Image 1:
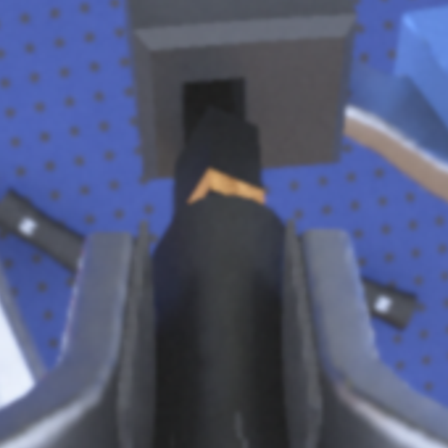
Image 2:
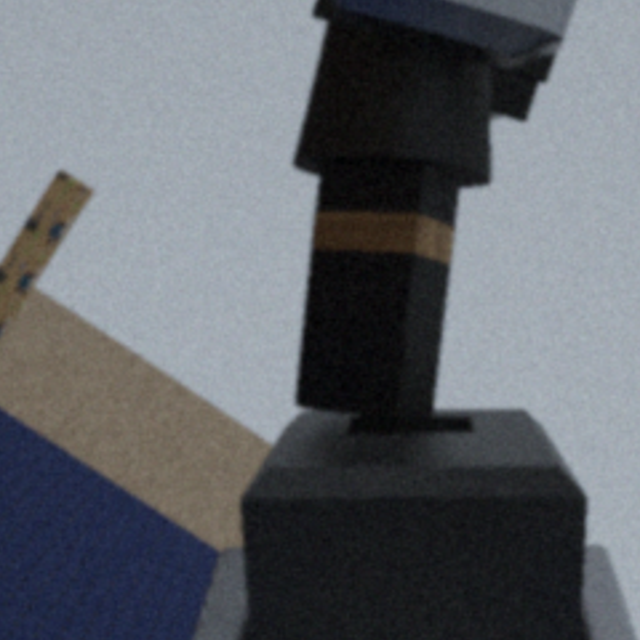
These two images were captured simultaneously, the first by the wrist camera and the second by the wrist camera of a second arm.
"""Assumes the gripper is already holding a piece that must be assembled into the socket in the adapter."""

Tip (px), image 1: [215, 143]
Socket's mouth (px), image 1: [214, 114]
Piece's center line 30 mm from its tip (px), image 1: [218, 356]
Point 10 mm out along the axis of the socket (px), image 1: [228, 181]
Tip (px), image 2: [363, 413]
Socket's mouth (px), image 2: [409, 424]
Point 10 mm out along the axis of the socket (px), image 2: [408, 284]
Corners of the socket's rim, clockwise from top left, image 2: [350, 416], [469, 416], [474, 432], [344, 433]
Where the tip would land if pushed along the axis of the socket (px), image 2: [363, 424]
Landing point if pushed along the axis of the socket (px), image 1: [214, 138]
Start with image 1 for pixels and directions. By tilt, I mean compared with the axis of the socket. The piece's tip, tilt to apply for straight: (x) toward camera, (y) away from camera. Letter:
x
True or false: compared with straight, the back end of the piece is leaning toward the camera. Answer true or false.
true
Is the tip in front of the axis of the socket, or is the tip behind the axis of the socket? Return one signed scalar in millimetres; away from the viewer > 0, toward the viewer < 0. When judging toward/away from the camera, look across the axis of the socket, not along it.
3.2
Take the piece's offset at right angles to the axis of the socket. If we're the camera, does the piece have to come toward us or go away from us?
toward us
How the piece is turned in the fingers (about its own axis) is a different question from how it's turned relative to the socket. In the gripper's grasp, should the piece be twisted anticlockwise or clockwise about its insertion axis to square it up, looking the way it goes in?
Anticlockwise
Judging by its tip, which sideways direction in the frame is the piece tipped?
Right
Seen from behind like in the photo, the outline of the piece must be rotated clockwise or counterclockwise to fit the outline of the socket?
counterclockwise
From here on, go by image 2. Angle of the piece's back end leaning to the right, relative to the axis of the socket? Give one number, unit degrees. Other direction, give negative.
7
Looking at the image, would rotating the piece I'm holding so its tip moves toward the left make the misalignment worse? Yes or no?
Yes
